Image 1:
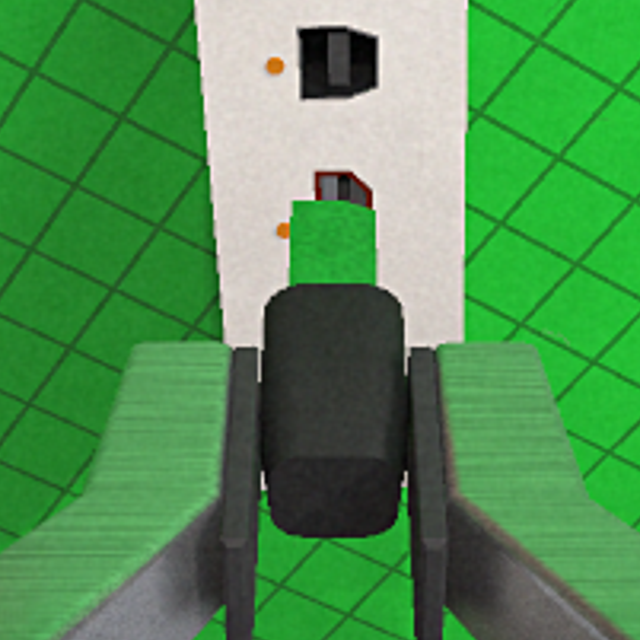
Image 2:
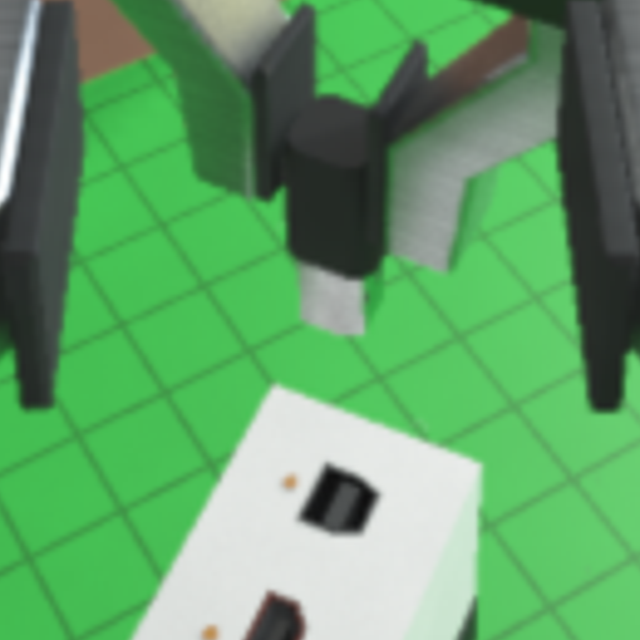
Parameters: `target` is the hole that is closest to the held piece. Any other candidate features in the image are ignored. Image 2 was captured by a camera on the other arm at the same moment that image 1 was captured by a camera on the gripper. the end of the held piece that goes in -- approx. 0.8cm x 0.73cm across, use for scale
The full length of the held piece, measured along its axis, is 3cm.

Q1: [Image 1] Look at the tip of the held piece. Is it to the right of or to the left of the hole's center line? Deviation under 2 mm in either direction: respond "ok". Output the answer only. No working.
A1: ok

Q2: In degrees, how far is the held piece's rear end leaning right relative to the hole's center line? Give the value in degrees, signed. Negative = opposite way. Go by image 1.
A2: 0

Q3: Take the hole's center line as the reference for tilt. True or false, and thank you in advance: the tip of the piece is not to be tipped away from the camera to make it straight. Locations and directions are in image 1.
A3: False

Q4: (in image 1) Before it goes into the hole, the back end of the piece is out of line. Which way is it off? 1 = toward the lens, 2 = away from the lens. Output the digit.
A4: 2

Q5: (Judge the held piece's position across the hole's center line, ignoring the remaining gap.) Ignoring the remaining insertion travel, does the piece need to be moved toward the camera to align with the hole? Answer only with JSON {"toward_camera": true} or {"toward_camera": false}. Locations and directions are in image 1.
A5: {"toward_camera": false}

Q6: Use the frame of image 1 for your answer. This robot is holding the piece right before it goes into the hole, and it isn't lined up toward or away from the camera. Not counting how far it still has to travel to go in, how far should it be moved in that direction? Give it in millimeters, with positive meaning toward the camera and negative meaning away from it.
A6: -3 mm

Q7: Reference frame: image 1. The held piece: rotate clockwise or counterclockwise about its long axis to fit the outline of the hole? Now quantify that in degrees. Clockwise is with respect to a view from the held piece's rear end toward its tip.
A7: counterclockwise, 2°

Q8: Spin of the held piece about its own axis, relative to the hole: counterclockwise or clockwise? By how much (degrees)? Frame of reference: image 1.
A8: clockwise, 2°
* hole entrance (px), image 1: (338,63)
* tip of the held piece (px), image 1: (333,233)
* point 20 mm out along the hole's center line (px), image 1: (339,171)
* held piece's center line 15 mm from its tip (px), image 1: (333,353)
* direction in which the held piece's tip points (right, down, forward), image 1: [0.01, -0.57, 0.82]
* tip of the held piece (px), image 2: (345,305)
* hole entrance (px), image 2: (341,502)
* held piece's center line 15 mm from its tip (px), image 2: (342,220)
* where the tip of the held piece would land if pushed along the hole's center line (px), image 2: (346,484)
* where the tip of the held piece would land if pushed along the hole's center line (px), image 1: (333,42)
